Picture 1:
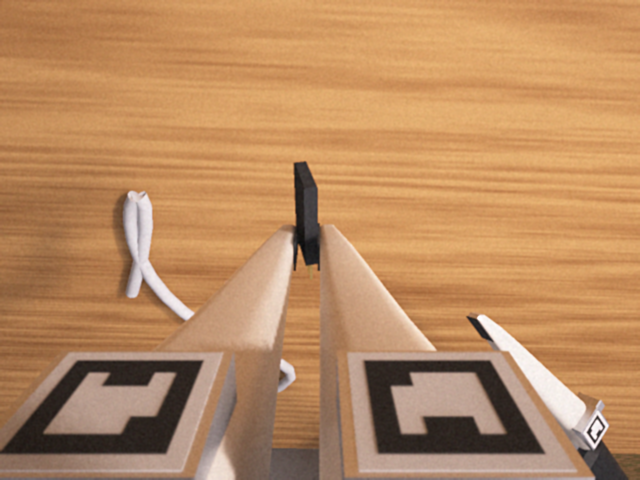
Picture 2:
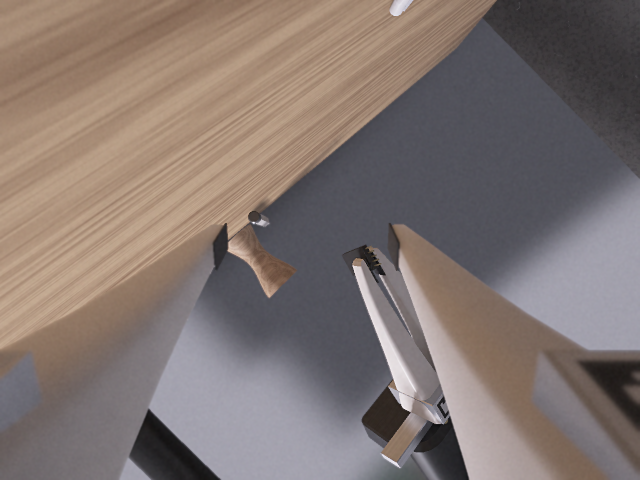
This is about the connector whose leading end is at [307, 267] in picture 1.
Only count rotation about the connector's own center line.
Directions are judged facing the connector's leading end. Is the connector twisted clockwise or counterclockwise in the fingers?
Clockwise
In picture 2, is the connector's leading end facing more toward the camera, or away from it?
Toward
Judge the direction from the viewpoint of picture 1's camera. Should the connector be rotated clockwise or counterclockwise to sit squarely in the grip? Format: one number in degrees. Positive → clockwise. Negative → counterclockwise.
+13
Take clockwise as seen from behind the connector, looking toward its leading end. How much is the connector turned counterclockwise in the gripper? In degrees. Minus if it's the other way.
+13
